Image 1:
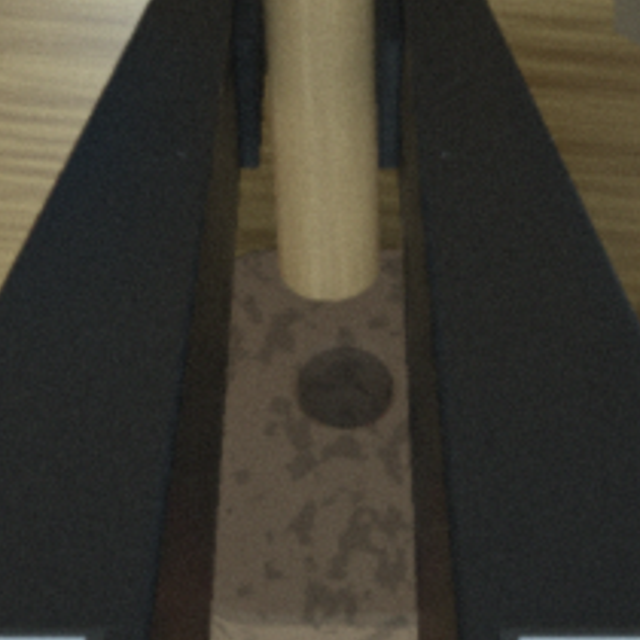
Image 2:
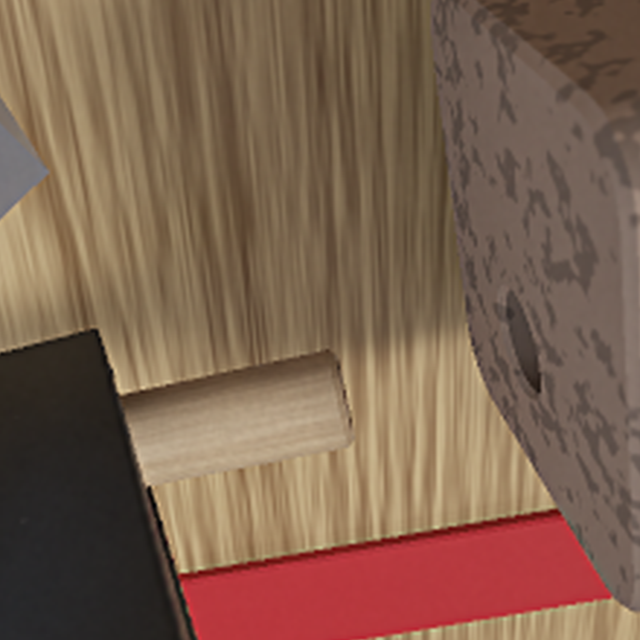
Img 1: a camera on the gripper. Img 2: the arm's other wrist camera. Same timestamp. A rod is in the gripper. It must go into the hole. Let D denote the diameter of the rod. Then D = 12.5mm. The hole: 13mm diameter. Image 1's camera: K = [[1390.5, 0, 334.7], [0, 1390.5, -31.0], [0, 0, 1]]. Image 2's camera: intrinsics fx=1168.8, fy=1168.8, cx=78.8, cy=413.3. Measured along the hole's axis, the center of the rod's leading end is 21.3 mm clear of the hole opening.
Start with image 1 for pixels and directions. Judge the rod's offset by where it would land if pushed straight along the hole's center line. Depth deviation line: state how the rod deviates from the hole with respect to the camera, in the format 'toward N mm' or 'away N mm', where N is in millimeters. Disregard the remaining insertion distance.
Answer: away 1.1 mm
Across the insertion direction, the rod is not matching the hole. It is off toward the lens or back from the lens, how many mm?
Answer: Back from the lens, 1.1 mm.
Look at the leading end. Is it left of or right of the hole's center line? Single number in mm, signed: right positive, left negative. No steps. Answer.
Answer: -2.0
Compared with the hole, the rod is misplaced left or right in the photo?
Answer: Left
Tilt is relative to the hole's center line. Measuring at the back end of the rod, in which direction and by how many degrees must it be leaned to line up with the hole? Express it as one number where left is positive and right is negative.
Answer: -2°
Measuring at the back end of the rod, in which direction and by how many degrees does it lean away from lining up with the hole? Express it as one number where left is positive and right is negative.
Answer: +2°
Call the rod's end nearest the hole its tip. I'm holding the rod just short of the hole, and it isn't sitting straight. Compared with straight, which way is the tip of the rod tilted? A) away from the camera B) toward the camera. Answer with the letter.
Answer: B
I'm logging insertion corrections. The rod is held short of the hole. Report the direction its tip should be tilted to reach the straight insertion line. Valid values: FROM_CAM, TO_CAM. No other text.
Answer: FROM_CAM
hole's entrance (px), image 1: [345, 382]
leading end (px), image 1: [329, 270]
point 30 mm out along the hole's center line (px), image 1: [346, 229]
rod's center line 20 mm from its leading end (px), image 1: [324, 140]
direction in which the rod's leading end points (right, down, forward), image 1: [0.03, 0.87, 0.49]
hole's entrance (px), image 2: [518, 342]
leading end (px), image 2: [345, 396]
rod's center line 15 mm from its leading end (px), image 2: [227, 421]
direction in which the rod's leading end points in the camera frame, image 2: [0.95, -0.20, -0.25]
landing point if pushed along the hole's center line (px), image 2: [516, 351]
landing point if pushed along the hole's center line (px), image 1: [330, 375]
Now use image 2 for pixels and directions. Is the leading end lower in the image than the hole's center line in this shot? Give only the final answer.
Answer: yes
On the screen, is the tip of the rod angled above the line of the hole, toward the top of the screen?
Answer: No
